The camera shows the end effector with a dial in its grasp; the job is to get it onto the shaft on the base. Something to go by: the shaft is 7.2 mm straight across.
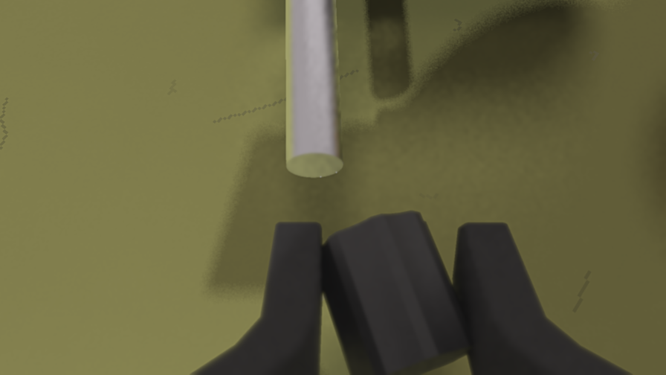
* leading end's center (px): [368, 237]
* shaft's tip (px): [314, 165]
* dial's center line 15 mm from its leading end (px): [413, 358]
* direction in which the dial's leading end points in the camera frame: [-0.31, -0.87, 0.39]
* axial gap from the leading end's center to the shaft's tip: 10.1 mm
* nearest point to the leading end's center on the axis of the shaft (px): [316, 240]
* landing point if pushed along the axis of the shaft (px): [364, 162]
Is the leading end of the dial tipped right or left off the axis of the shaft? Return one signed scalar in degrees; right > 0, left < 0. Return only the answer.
-16.5
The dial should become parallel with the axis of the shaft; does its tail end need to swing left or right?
left
